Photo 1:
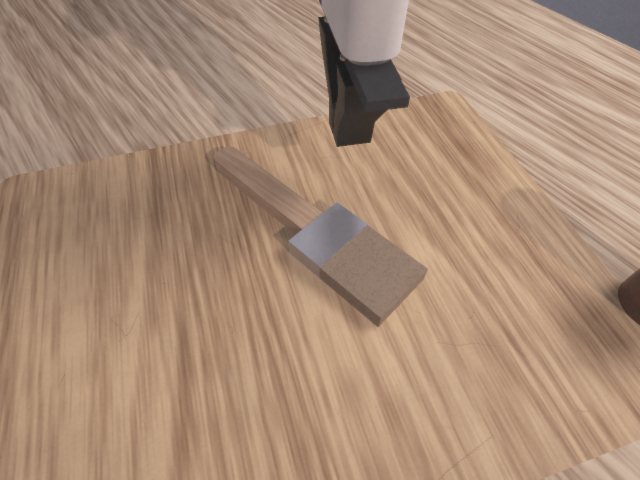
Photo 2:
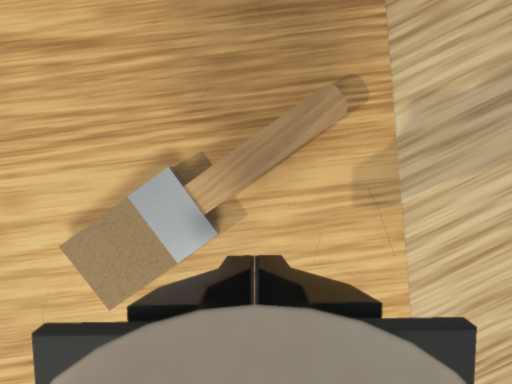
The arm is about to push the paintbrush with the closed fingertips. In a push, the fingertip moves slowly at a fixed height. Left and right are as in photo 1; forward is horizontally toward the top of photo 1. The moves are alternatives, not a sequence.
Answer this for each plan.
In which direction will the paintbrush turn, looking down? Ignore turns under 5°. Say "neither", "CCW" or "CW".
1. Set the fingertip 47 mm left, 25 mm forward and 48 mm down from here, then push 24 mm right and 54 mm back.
CCW
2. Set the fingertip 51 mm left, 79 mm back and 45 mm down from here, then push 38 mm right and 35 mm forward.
CCW
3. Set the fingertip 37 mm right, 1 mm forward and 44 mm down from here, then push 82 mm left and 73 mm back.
CW
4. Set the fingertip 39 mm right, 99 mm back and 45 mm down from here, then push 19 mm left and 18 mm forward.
neither
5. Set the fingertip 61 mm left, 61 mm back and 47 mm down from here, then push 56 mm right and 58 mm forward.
CW
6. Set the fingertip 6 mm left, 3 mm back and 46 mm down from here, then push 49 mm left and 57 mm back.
CCW
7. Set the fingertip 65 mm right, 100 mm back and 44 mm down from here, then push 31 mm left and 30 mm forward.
neither
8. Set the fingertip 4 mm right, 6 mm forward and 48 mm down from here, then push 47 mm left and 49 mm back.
CCW
